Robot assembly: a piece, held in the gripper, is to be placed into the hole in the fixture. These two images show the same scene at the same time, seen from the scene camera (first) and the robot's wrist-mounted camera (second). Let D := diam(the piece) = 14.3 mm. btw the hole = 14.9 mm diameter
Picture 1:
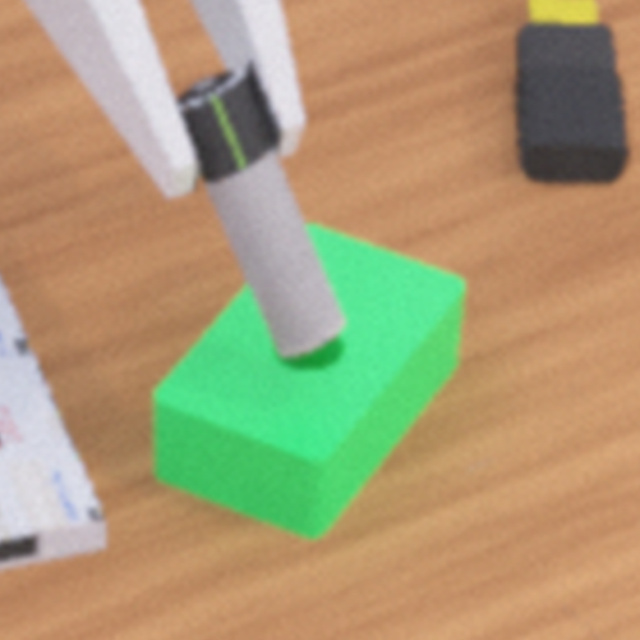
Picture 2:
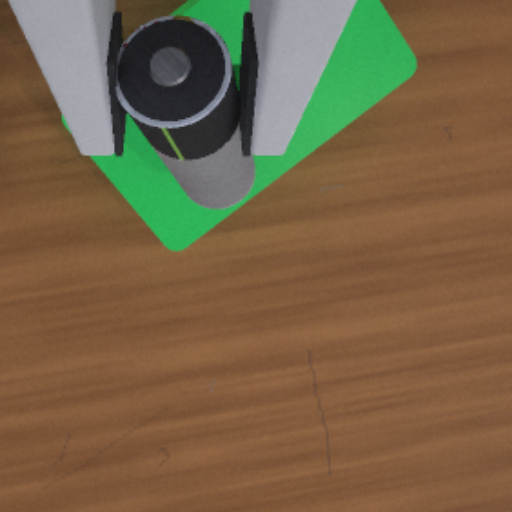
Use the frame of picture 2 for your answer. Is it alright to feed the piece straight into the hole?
Not yet. Tilt the piece's tail end 15° right and 28° down in the image, pivoting on its tip. Shift the piece 5 mm right and 12 mm up in the image. Then slide it straight in.

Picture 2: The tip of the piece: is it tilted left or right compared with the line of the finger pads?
Right

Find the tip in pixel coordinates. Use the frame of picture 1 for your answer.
[312, 338]

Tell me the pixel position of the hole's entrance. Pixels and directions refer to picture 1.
[307, 347]

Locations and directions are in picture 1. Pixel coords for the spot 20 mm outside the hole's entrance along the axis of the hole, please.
[311, 260]

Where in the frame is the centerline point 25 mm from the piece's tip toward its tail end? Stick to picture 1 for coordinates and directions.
[259, 215]

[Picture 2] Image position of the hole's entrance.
[232, 101]

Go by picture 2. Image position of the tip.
[217, 172]

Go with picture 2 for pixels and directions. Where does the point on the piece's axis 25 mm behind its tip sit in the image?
[199, 132]

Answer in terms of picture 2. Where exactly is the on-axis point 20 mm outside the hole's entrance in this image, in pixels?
[255, 116]

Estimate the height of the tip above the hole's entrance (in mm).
12

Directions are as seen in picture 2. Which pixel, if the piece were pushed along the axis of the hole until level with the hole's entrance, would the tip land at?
[207, 158]

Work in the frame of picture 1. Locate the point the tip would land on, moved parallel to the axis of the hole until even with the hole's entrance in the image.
[309, 389]
